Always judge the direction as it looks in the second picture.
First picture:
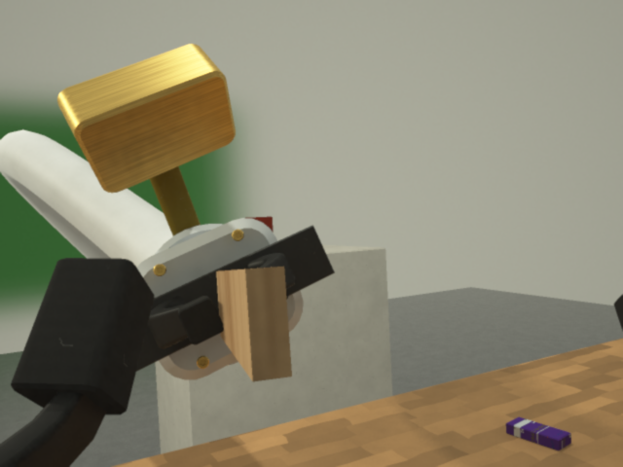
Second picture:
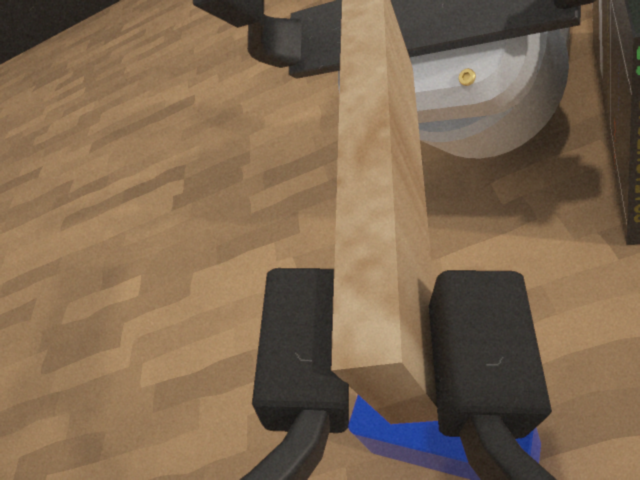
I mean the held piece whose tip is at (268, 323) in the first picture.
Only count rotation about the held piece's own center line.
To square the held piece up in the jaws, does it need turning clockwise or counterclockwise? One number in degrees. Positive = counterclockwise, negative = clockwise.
-21
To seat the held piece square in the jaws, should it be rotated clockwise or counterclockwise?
Clockwise
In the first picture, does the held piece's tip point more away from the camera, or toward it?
Toward
